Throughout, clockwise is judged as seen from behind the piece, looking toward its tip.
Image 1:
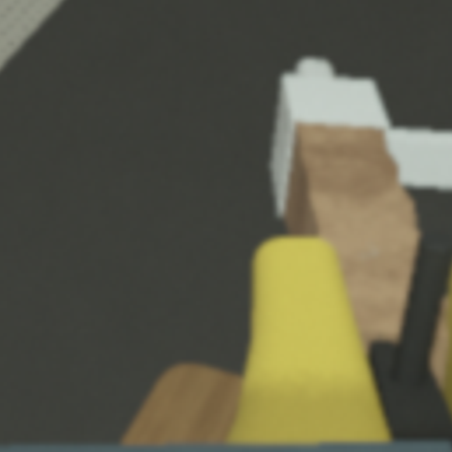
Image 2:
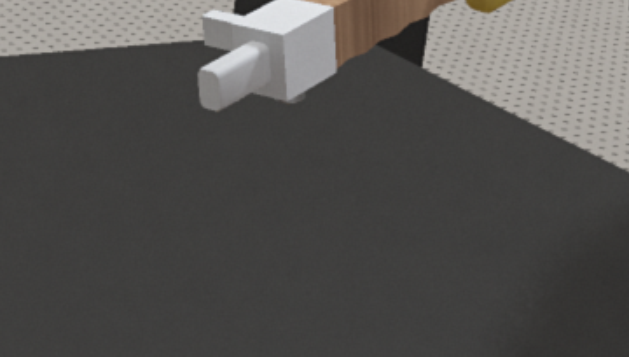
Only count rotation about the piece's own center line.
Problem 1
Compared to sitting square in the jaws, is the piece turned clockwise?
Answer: yes

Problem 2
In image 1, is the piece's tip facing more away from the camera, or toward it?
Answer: away

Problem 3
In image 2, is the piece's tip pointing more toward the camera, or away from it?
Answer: toward
